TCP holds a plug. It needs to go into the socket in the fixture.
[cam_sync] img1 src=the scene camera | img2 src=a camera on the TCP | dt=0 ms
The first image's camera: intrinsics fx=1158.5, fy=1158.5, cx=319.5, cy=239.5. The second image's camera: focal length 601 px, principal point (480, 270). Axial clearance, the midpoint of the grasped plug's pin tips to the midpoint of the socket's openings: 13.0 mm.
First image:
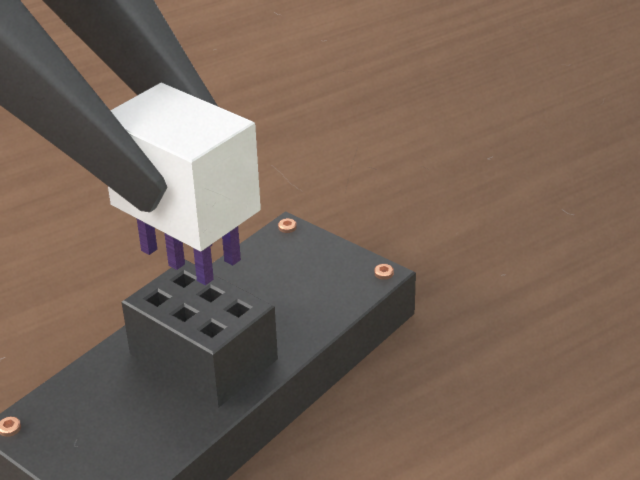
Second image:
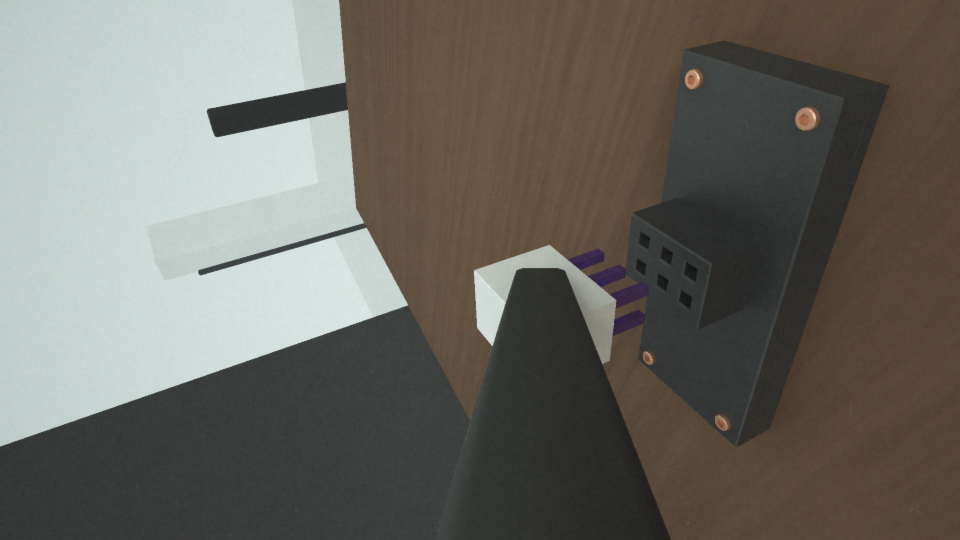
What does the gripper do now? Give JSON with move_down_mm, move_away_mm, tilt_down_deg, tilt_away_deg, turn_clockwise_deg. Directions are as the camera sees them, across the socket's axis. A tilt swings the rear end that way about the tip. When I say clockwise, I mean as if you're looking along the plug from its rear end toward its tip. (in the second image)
{"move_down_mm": 0.3, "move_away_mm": 0.3, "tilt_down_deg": 0, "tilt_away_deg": 0, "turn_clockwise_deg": 0}
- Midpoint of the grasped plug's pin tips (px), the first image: (190, 255)
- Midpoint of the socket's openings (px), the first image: (197, 302)
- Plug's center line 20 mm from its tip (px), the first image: (181, 174)
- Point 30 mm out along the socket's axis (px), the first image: (184, 186)
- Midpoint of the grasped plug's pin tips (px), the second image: (620, 284)
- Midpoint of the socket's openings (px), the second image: (662, 269)
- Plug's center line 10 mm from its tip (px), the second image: (586, 298)
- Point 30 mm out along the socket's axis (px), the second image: (561, 309)
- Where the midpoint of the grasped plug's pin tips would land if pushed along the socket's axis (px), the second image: (663, 268)
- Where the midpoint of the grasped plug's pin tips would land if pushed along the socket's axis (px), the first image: (196, 303)
